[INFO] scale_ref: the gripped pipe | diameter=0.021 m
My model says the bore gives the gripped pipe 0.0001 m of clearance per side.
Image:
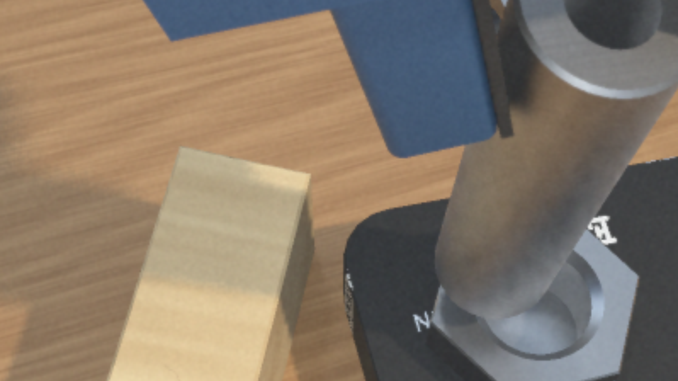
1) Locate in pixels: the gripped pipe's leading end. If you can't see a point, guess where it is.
x=494, y=262

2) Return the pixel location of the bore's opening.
x=538, y=298

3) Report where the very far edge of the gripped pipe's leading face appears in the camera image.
x=512, y=210

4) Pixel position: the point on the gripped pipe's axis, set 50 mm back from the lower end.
x=545, y=150

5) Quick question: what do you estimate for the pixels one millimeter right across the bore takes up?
5.3

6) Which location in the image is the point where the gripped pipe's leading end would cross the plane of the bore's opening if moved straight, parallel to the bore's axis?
x=487, y=285

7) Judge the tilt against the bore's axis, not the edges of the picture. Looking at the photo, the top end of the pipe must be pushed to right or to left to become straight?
left

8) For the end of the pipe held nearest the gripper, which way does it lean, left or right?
right

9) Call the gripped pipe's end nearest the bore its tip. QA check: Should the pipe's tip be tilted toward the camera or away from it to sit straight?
The tip should be tilted 7° toward the camera.

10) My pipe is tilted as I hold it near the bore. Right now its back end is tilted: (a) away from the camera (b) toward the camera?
b

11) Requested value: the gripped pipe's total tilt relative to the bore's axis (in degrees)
7 deg
